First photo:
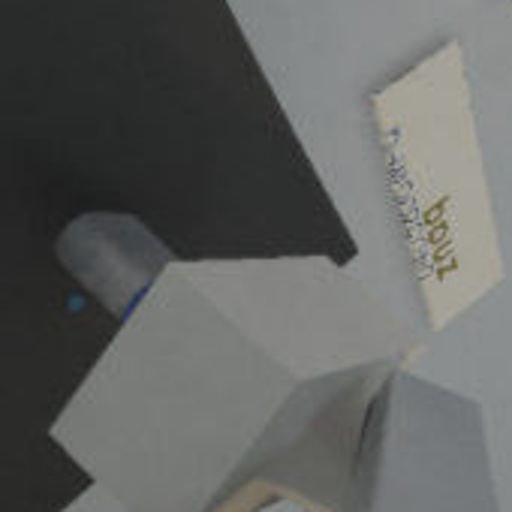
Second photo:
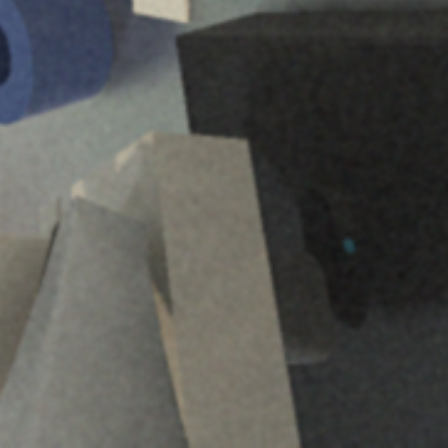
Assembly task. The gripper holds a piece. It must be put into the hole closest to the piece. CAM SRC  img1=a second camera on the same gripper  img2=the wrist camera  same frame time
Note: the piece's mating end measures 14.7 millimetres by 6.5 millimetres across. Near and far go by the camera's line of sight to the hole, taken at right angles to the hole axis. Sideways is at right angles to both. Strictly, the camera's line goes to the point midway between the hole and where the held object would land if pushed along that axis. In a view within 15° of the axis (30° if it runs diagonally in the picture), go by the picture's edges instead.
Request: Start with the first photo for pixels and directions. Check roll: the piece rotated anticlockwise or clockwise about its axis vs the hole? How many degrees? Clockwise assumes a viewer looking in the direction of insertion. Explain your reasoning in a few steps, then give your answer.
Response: Across its tip, its midline runs from (79, 255) to (109, 212)
Matched to the hole, that would run from (74, 253) to (113, 215)
So it's rolled about 26° anticlockwise
Answer: Anticlockwise, 26°

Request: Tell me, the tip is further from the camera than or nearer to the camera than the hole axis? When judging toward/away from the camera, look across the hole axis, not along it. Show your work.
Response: The first photo: tip at (94, 234), hole at (114, 267)
The second photo: tip at (315, 306), hole at (319, 238)
Let g be the gap along the axis, d the offset away from the first photo's camera, and s the offset to the right in the first photo
s ≈ 0.8 mm
In the first photo it looks -4.3 mm out along the axis: 0.74 g + 0.67 d = -4.3
In the second photo it looks 5.0 mm out along the axis: 0.75 g - 0.28 d + 0.6 s = 5.0
Solving: g = 2.6 mm, d = -9.3 mm
Answer: Nearer

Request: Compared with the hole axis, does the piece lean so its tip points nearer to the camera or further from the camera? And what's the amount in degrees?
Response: Nearer, 20°

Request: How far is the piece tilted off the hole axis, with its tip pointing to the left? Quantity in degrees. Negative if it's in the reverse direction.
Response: 5

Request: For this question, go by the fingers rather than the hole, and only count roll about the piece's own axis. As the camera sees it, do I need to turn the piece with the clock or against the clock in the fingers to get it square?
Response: against

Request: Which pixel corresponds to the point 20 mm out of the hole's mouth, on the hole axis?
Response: (206, 371)

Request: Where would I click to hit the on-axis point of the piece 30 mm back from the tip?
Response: (289, 416)

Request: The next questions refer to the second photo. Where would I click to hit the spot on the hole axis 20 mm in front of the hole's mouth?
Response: (222, 291)

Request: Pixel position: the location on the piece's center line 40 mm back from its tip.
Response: (78, 311)

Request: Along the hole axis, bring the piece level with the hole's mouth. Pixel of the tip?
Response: (326, 299)

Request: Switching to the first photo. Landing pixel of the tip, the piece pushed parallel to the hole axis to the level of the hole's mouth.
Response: (83, 221)

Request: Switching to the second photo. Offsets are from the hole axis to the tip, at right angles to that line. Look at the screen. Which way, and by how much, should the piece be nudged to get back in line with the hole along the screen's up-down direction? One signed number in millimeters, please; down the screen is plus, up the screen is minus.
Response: -7.8 mm

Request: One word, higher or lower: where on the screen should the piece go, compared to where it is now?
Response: higher
